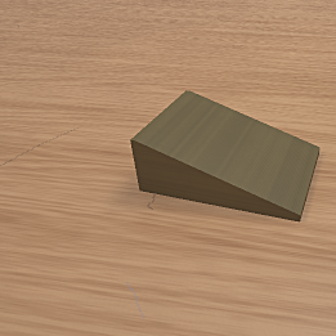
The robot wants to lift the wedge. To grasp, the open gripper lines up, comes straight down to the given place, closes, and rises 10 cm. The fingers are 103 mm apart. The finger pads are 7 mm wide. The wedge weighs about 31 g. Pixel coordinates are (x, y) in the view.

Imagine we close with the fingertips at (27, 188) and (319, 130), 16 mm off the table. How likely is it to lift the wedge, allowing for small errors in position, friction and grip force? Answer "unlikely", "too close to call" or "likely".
unlikely
